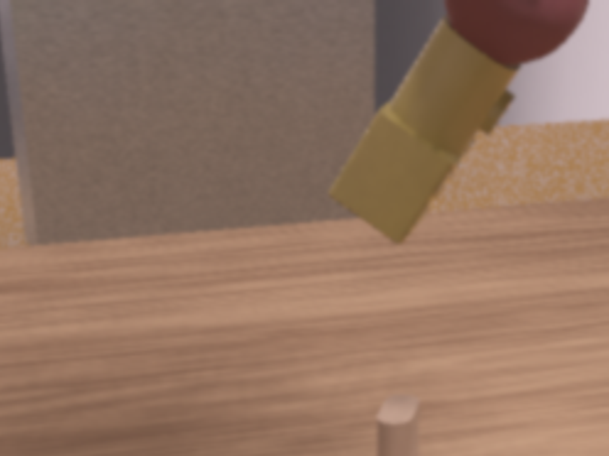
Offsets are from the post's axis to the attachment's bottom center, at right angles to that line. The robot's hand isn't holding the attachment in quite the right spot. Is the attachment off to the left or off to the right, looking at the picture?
It's off to the left.
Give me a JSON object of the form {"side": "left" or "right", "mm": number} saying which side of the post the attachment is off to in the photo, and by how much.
{"side": "left", "mm": 3.9}
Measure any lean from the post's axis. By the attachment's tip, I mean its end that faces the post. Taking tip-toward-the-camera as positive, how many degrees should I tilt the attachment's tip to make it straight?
7 degrees
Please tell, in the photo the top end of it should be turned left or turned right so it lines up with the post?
left
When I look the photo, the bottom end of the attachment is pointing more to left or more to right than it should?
left
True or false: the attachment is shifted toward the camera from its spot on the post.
False
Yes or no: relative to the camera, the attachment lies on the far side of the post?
Yes
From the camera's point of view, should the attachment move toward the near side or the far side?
Toward the near side.
